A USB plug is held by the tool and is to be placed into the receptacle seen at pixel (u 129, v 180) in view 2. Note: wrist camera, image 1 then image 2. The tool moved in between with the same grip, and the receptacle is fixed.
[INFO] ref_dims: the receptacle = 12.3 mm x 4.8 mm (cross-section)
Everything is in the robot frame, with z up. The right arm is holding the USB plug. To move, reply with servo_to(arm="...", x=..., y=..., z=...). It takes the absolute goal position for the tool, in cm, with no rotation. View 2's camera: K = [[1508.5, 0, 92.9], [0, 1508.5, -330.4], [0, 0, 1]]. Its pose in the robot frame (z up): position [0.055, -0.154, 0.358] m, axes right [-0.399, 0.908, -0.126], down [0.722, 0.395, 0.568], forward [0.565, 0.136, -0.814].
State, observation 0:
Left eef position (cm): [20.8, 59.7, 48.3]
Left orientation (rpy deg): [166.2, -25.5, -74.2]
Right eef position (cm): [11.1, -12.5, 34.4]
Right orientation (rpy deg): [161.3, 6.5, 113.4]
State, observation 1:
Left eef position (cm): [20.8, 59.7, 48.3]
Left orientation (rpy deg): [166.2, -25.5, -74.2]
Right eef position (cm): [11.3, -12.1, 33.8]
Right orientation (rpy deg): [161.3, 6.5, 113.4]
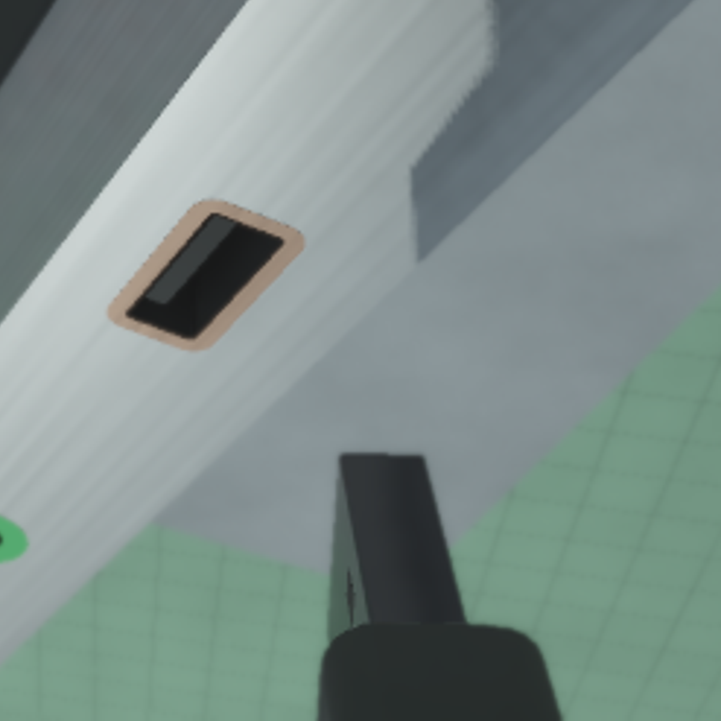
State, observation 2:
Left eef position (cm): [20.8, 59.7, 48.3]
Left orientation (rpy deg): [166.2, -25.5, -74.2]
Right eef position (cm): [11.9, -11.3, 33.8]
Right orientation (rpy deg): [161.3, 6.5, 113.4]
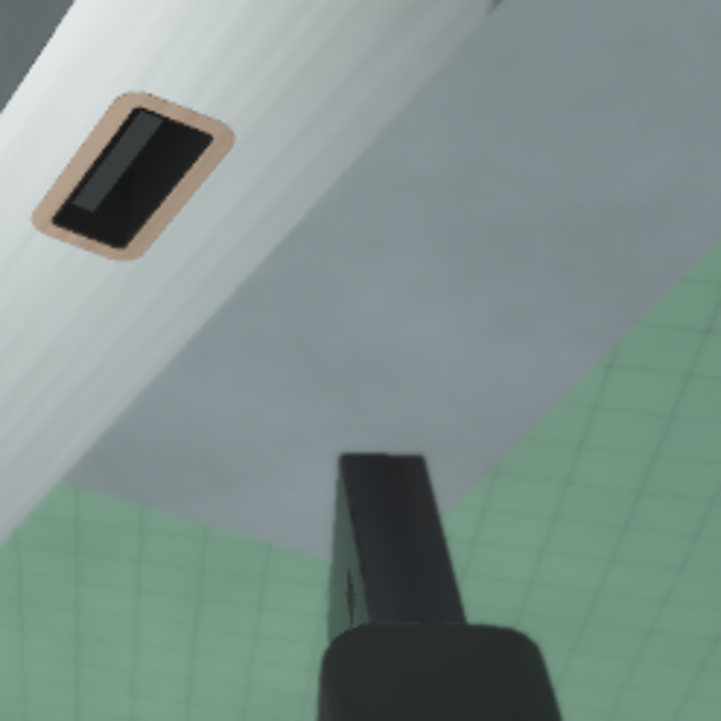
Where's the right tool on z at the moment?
33.8
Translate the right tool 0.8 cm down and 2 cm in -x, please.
servo_to(arm="right", x=9.9, y=-11.3, z=33.0)
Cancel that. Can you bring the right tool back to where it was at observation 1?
servo_to(arm="right", x=11.3, y=-12.1, z=33.8)
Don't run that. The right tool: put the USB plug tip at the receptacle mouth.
servo_to(arm="right", x=11.4, y=-13.1, z=32.6)
